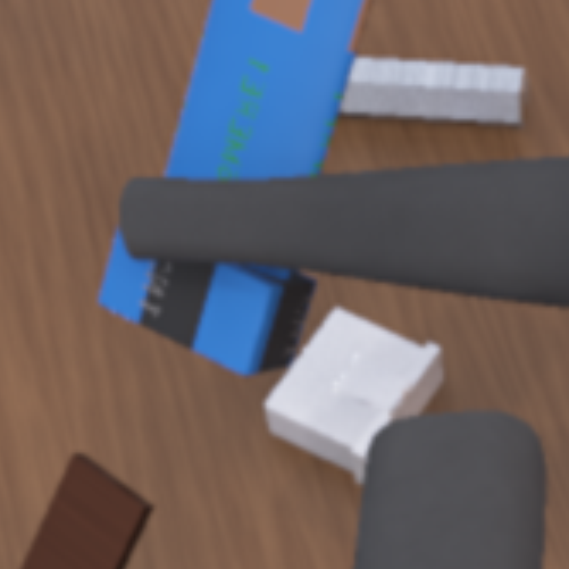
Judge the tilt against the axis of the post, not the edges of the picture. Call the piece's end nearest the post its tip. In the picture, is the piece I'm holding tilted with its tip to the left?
No
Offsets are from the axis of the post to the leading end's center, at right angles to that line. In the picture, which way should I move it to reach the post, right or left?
left
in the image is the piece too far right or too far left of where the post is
too far right
